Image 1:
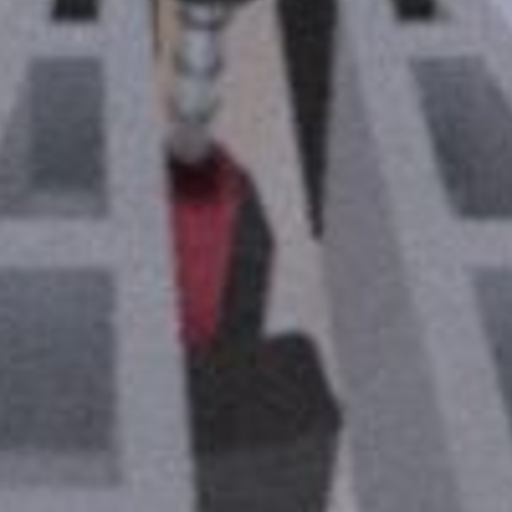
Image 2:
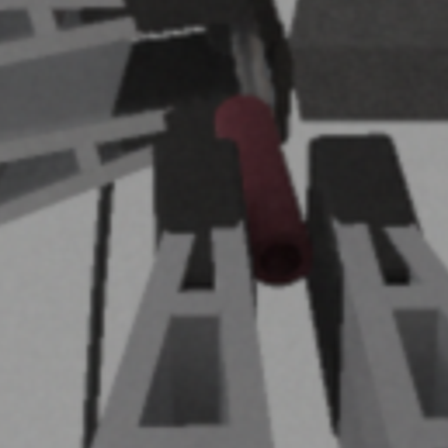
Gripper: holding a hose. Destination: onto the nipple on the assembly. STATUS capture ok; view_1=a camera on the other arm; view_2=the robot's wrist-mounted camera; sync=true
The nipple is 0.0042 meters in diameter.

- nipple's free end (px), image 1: [188, 143]
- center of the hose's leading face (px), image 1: [193, 171]
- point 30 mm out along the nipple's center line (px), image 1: [163, 358]
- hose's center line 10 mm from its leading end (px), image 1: [183, 243]
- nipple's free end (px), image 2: [262, 114]
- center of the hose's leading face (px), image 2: [243, 118]
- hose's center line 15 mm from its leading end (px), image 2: [262, 189]
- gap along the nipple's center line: 0.3 mm
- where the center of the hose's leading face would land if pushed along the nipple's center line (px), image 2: [242, 116]
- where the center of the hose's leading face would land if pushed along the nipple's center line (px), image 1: [194, 169]

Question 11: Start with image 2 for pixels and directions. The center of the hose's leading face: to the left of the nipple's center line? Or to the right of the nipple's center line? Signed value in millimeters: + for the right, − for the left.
-2.4

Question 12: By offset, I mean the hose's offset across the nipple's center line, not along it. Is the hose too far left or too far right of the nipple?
left

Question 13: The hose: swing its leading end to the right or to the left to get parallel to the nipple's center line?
right

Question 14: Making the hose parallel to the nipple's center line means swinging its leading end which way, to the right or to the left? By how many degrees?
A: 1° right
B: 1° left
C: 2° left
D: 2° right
D

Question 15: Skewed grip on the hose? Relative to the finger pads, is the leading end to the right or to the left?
left

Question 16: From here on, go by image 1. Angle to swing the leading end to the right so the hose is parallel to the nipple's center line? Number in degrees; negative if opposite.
-1

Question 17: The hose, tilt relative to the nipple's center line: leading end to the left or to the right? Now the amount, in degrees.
1° right
